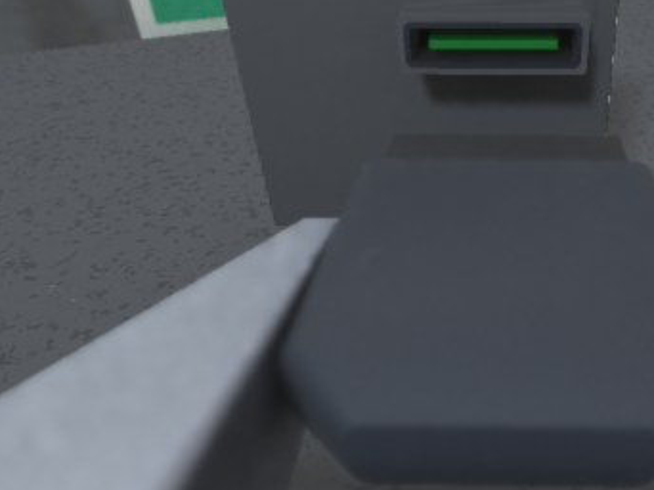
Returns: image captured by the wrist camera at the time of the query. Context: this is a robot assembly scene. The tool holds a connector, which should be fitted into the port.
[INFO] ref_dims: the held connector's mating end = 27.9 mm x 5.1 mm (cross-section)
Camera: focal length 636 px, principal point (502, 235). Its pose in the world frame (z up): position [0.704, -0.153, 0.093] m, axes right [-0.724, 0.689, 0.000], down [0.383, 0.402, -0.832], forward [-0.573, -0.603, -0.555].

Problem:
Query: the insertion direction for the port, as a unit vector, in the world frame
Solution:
[-0.70, -0.71, 0.00]
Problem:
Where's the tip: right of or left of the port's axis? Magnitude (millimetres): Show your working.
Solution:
Tip at (506, 152), port at (493, 46)
Gap along the axis ≈ 37.3 mm
Pushed straight in, it lands at (509, 57)
Its miss has a component of 16.6 px right
Scale that way ≈ 5.75 px/mm
Offset = 16.6 / 5.75 = 2.9 mm
Answer: Right, 2.9 mm
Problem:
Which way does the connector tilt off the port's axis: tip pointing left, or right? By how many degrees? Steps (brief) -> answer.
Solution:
Tip at (506, 152)
30 mm back along its center line: (504, 304)
If it were straight, that would be at (502, 307)
The difference has a component of 2.1 px right
At about 11.54 px/mm, that's 2.1 / 11.54 = 0.2 mm
Its back end leans asin(0.2 / 30) = 0° that way
Answer: 0 degrees
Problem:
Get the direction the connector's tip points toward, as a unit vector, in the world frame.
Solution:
[-0.70, -0.72, -0.01]
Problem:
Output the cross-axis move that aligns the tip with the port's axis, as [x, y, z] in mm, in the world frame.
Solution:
[2.0, -1.9, 2.0]
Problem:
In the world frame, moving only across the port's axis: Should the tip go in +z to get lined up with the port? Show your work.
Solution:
Move right ≈ -2.9 mm, along [-0.71, 0.70, -0.06]
Move away from the camera ≈ -1.8 mm, along [0.04, -0.04, -1.00]
z: -2.9 × -0.06 + -1.8 × -1.0 = 2.0 mm
Answer: Yes
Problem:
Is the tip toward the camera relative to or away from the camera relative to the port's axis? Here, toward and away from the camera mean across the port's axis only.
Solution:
Away
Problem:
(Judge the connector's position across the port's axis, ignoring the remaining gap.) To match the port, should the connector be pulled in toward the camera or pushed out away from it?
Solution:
Pulled in
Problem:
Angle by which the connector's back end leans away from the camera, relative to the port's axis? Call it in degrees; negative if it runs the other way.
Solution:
-1
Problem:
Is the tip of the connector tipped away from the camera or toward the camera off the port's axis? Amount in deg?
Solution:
Away, 1 degree
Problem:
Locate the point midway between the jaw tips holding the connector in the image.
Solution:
(505, 244)
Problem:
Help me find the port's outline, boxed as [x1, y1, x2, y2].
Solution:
[408, 28, 577, 63]
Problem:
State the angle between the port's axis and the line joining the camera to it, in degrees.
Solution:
17 degrees
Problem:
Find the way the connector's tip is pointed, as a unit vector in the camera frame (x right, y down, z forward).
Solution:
[0.01, -0.55, 0.84]
